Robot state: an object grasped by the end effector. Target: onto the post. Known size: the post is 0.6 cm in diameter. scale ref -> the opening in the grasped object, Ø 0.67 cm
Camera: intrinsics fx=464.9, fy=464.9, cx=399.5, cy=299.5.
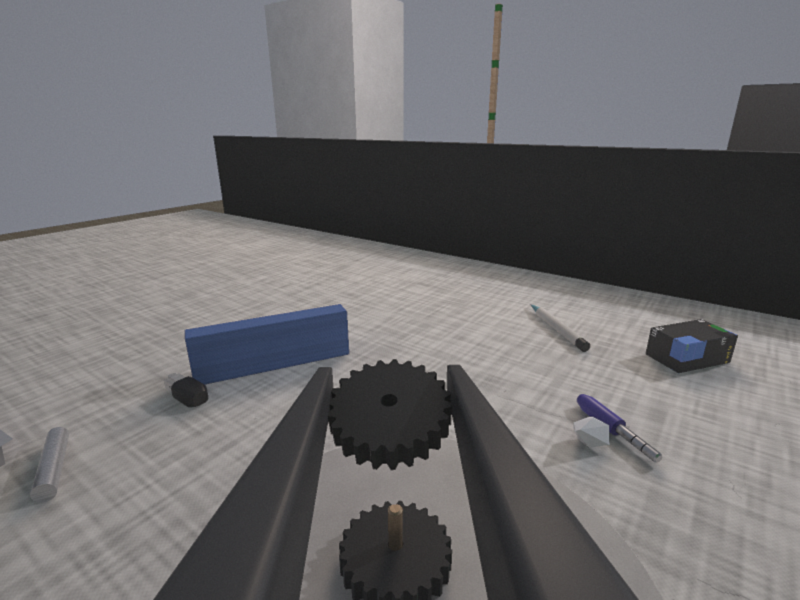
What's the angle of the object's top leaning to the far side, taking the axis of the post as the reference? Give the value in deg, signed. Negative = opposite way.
-12
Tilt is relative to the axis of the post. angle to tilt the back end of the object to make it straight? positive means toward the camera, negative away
-12°
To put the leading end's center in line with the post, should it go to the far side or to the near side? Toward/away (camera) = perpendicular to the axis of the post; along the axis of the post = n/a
Near side
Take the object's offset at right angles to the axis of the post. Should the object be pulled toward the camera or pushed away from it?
pulled
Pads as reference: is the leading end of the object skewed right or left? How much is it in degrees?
Right, 3 deg
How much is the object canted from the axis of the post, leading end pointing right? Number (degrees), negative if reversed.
3
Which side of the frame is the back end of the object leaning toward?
Left
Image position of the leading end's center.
(390, 418)
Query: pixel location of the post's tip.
(395, 508)
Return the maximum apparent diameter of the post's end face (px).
10 px
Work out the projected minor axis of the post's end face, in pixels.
8 px
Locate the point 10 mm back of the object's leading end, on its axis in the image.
(389, 400)
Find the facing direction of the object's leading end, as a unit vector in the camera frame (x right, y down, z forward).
[0.05, 0.83, 0.55]
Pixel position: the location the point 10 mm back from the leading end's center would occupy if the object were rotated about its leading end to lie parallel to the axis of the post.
(390, 396)
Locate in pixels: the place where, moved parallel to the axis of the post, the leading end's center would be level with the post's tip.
(391, 492)
